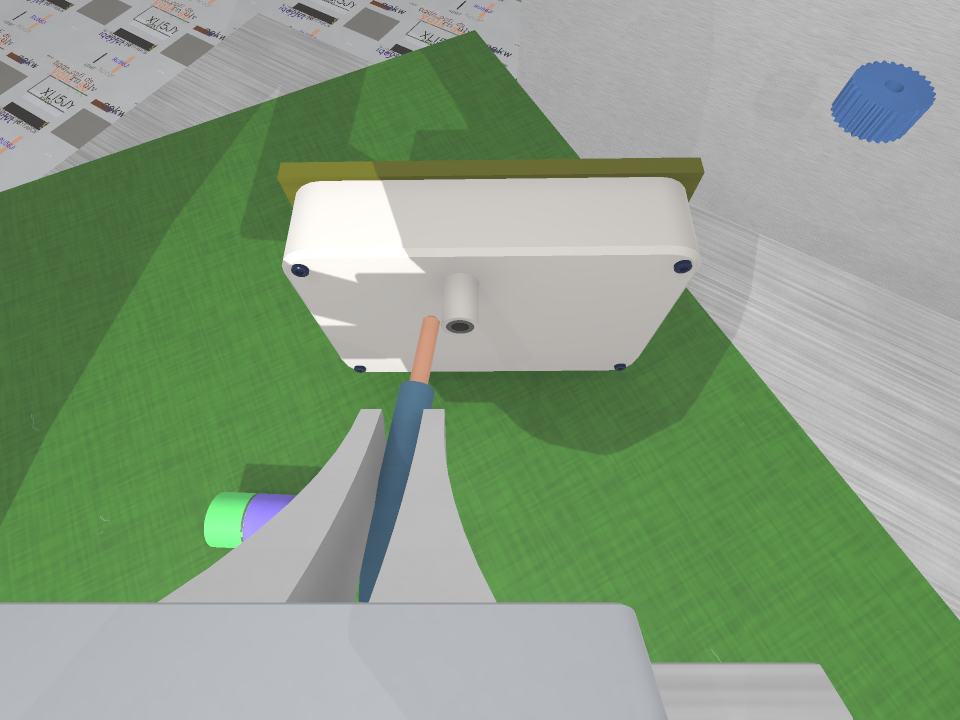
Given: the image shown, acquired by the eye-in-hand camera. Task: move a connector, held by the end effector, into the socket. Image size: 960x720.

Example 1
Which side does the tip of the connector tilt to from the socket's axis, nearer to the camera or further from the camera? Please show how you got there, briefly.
If it were straight, the connector would be seen about 61° from end-on
It's seen about 57° from end-on
Its tail end leans 61 - 57 = 4° nearer to the camera, so its tip points further from the camera
So: Further

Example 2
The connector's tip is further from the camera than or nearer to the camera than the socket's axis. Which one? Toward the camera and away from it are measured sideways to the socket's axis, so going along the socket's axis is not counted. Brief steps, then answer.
Tip at [431, 319], socket at [460, 326]
Gap along the axis ≈ 0.4 mm
Pushed straight in, it lands at [432, 317]
Its miss has a component of 8.1 px nearer to the camera
Scale that way ≈ 2.04 px/mm
Offset = 8.1 / 2.04 = 4.0 mm
So: Nearer

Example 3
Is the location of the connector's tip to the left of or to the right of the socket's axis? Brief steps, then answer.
Tip at [431, 319], socket at [460, 326]
Gap along the axis ≈ 0.4 mm
Pushed straight in, it lands at [432, 317]
Its miss has a component of 28.4 px to the left
Scale that way ≈ 4.26 px/mm
Offset = 28.4 / 4.26 = 6.7 mm
So: Left

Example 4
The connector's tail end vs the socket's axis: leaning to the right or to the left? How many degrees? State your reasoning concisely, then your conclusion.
Tip at [431, 319]
50 mm back along its center line: [384, 547]
If it were straight, that would be at [421, 552]
The difference has a component of 36.2 px to the left
At about 5.46 px/mm, that's 36.2 / 5.46 = 6.6 mm
Its tail end leans asin(6.6 / 50) = 8° that way, so its tip points to the right
So: Left, 8°
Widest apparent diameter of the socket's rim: 18 px
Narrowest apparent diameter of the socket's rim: 9 px
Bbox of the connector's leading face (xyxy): [425, 315, 437, 322]
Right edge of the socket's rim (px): [469, 327]
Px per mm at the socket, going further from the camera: 2.0
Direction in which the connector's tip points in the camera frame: [0.12, -0.87, 0.48]
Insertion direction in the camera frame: [0.00, -0.91, 0.41]
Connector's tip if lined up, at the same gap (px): [460, 328]
